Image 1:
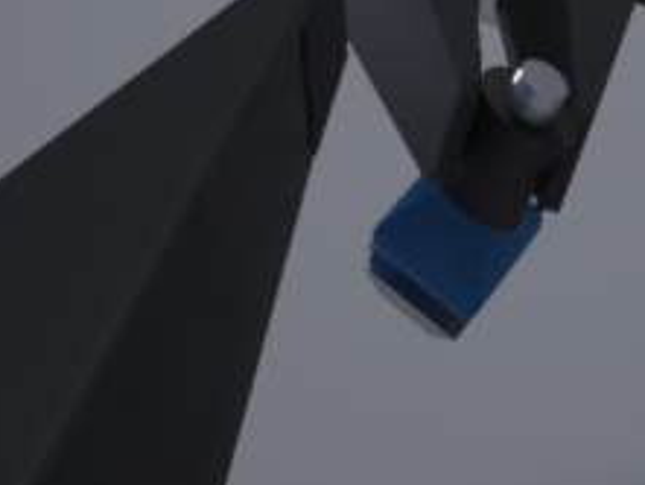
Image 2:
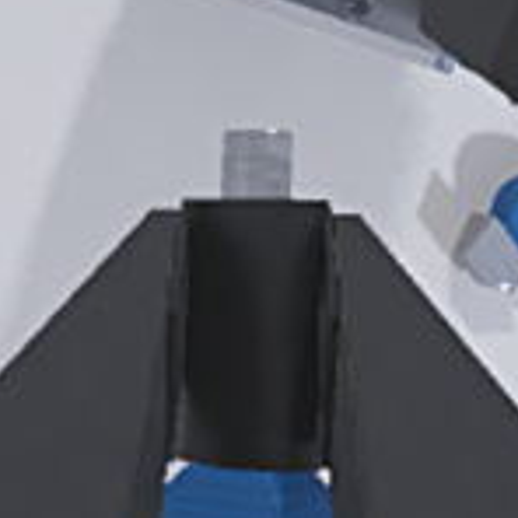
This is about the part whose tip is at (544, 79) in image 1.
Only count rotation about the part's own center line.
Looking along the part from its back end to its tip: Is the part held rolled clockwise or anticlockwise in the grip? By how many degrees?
27° anticlockwise
